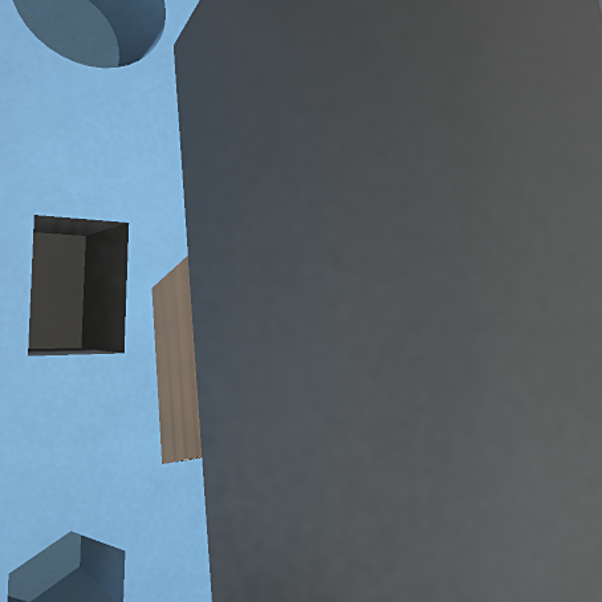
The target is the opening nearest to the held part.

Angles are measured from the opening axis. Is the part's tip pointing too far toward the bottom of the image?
Yes
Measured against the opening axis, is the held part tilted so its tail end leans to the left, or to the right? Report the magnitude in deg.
left, 4°
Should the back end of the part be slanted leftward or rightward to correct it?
It should be slanted rightward.
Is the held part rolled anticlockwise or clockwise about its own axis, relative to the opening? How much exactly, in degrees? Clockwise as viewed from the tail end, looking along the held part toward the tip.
anticlockwise, 1°
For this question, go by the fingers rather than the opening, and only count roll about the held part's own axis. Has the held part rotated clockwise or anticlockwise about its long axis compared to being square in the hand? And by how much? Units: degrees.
anticlockwise, 1°
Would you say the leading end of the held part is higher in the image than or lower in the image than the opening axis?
lower
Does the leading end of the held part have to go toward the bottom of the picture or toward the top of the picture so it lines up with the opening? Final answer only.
up
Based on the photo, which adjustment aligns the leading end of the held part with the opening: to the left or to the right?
left
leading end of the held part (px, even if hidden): (209, 371)
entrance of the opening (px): (80, 286)
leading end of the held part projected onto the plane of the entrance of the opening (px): (118, 357)
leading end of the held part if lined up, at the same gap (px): (162, 277)
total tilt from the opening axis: 13°
